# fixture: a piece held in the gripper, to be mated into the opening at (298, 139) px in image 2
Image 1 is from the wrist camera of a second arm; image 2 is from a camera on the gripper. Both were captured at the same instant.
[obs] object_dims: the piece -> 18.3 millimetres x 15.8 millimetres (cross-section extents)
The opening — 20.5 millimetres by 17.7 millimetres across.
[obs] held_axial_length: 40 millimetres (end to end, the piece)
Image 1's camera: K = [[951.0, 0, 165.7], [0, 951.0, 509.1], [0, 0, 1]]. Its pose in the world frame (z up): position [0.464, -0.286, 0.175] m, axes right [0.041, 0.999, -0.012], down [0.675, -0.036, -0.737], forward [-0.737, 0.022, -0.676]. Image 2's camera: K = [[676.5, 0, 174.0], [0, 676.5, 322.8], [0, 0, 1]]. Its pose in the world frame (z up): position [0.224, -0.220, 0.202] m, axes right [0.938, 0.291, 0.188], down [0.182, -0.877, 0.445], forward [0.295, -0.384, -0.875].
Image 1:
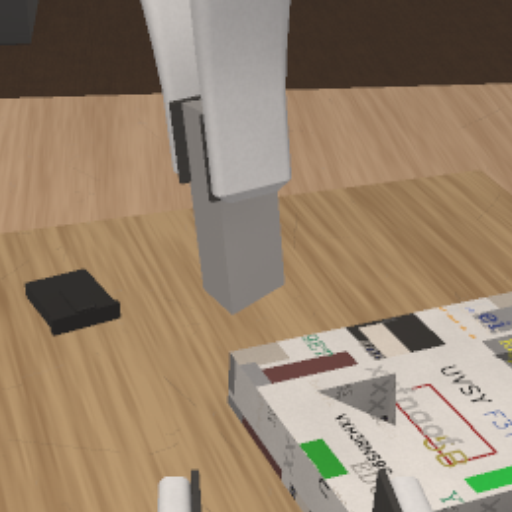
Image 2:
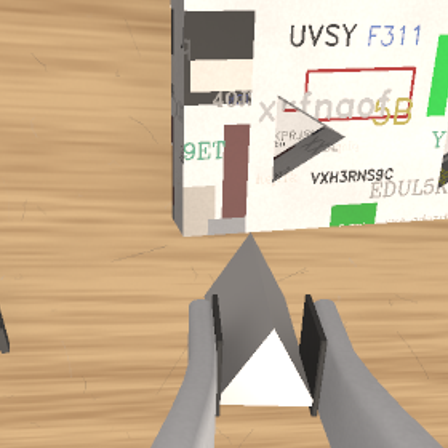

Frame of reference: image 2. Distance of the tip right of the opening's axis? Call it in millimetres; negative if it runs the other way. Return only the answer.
-17.7
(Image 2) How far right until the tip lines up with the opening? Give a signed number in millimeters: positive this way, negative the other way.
17.7
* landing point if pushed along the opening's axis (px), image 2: [222, 243]
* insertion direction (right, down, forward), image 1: [0.01, 0.74, 0.68]
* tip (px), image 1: [240, 295]
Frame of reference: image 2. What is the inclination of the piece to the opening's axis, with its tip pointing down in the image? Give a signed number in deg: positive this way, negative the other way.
-4
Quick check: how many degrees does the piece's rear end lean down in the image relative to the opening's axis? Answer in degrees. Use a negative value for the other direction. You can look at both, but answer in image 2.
4
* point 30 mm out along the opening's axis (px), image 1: [388, 276]
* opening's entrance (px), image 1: [368, 396]
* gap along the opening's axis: 21.1 mm
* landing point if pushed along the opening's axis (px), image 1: [236, 376]
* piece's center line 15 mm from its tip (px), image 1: [232, 227]
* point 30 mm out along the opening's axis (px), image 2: [351, 170]
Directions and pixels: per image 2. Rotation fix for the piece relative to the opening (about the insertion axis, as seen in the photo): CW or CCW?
CCW
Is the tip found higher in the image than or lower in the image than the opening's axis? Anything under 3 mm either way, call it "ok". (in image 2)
lower
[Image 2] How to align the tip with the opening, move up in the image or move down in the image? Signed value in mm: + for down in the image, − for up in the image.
-25.0
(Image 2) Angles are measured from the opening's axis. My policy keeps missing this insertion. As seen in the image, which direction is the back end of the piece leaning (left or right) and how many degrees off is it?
Left, 11 degrees
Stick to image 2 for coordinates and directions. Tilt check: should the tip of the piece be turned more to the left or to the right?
left
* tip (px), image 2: [246, 276]
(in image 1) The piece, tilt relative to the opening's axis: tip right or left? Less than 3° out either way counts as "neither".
right
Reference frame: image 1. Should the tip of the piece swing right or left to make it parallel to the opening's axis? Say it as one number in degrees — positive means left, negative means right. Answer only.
9
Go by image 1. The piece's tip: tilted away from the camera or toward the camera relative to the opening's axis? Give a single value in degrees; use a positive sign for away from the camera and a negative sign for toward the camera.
-8
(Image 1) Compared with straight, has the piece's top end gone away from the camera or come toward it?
Away
